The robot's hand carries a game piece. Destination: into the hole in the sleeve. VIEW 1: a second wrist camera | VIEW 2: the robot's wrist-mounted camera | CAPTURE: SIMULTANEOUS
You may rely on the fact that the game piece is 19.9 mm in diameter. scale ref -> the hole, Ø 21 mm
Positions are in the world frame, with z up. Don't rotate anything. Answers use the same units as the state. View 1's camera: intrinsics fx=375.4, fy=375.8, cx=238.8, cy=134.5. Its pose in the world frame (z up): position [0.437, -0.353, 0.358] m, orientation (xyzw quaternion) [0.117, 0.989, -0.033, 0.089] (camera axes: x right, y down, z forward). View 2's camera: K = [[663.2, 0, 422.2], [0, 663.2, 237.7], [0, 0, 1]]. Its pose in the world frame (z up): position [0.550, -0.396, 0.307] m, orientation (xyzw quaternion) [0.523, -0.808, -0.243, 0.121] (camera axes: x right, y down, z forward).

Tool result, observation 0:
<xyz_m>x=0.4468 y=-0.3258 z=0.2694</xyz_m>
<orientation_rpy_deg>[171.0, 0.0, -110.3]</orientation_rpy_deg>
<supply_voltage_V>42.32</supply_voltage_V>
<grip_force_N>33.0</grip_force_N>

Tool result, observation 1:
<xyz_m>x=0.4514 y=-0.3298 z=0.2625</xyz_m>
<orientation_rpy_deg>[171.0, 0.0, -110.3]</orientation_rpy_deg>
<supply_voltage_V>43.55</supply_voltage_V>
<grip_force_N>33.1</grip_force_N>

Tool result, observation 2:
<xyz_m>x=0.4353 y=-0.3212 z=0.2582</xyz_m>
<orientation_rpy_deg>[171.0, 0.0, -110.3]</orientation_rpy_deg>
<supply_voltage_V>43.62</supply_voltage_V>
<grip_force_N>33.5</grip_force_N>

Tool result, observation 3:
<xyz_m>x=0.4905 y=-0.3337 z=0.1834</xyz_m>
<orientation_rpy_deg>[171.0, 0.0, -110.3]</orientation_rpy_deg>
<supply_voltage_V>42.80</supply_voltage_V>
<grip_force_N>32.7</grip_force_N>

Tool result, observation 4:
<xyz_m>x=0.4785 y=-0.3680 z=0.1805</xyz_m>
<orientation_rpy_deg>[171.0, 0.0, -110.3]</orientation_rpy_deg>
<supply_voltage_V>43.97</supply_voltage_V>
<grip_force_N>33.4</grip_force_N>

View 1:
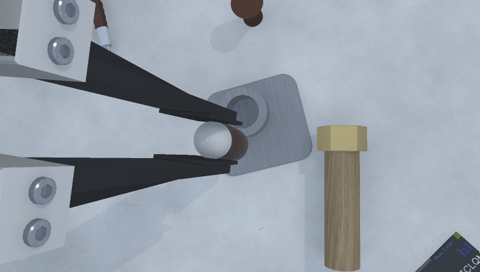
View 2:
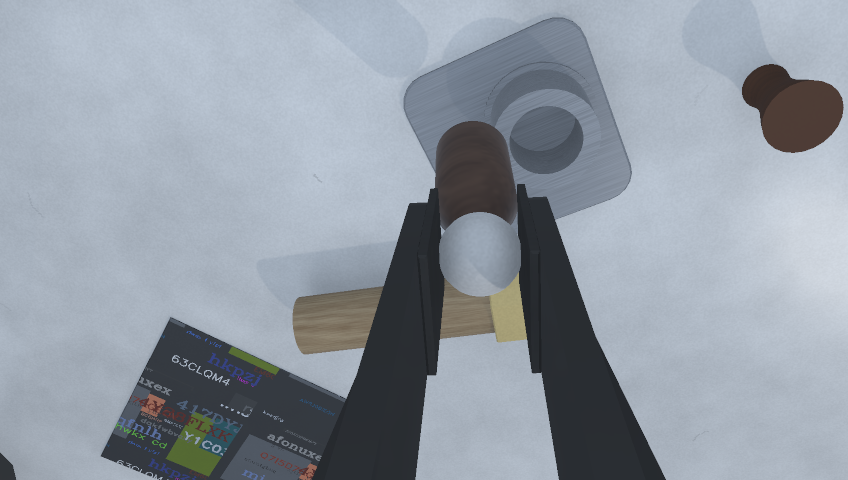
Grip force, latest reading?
33.4 N
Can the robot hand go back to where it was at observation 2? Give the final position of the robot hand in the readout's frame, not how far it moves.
x=0.4353 y=-0.3212 z=0.2582
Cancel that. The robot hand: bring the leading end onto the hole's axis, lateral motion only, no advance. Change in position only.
x=-0.0091 y=-0.0192 z=0.0000
